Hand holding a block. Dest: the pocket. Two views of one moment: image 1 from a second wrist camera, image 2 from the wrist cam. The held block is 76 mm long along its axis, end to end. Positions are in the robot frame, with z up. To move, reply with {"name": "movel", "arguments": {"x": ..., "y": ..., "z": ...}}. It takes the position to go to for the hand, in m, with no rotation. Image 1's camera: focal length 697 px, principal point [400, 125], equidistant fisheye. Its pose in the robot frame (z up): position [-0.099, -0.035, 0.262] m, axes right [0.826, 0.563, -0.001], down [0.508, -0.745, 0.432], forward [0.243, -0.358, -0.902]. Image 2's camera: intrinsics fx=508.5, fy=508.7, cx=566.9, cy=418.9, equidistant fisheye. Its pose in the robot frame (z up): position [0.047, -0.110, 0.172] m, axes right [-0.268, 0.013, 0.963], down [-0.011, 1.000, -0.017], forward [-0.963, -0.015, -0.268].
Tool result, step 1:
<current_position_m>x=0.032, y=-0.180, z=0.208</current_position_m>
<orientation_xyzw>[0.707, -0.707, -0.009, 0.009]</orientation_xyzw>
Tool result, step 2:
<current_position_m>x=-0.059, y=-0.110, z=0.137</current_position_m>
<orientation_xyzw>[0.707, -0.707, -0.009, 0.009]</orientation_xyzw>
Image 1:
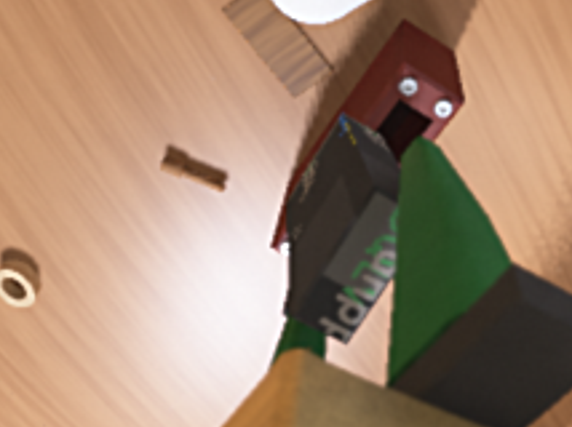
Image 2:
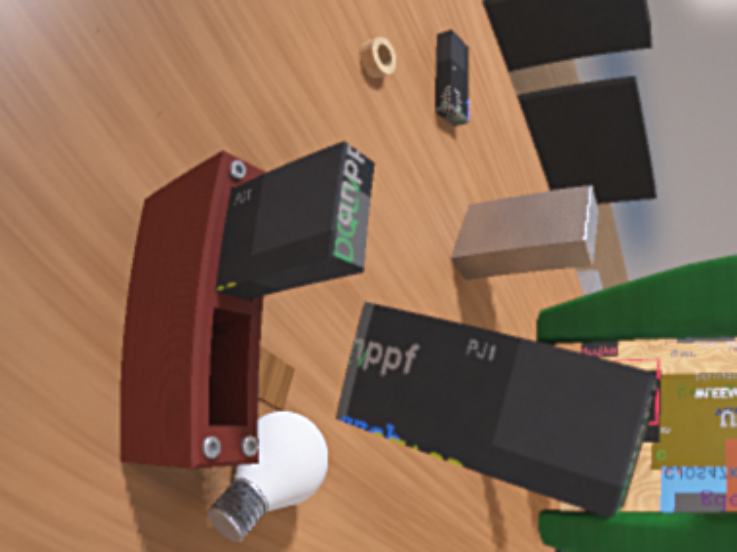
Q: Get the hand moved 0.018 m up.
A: {"name": "movel", "arguments": {"x": -0.059, "y": -0.110, "z": 0.155}}
